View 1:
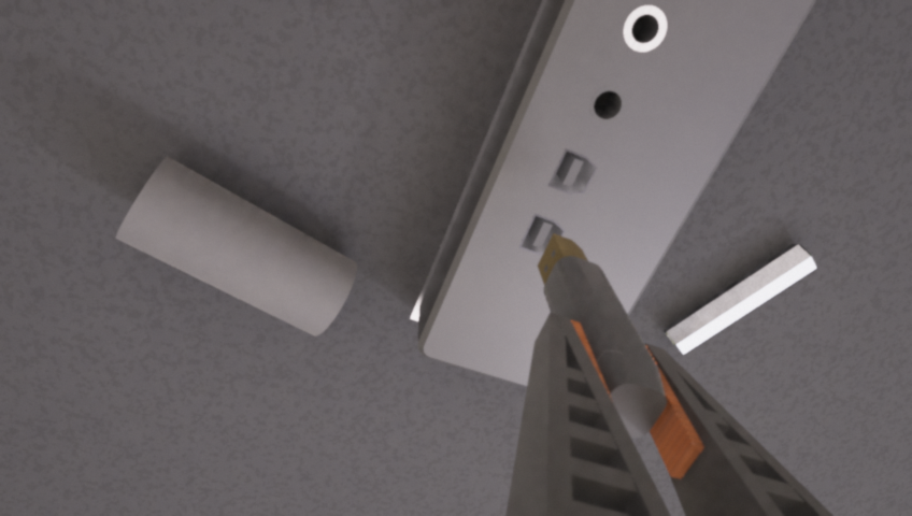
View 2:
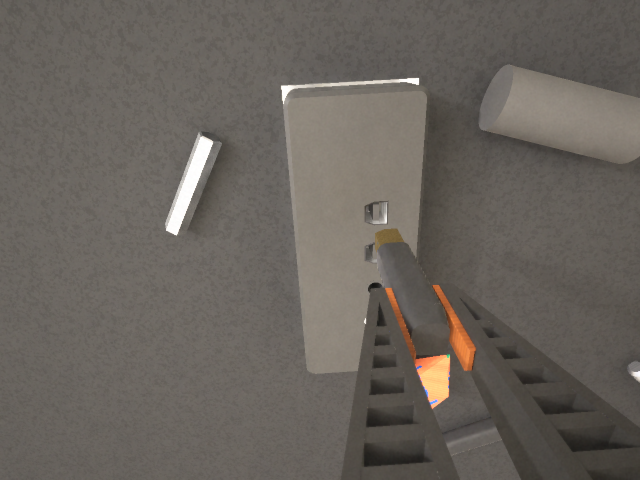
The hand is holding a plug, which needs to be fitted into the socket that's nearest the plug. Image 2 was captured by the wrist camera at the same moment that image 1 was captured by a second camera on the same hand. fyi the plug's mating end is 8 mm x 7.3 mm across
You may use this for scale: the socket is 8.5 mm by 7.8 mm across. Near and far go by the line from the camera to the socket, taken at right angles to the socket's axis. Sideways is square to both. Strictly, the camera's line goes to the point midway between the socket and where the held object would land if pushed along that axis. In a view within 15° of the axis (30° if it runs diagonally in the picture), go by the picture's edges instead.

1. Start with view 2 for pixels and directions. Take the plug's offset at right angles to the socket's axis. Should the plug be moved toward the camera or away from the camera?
toward the camera

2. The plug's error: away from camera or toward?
Away from the camera.

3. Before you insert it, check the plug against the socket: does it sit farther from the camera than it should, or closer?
Farther
